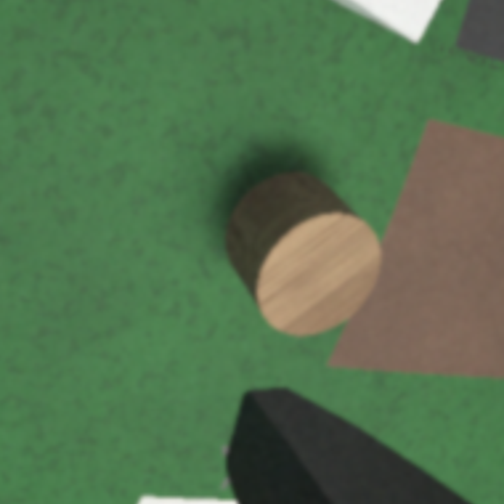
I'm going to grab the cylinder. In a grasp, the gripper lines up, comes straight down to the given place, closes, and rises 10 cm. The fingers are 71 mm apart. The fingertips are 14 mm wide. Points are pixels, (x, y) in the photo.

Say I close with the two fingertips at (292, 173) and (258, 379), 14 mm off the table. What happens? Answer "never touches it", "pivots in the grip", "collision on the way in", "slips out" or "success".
success
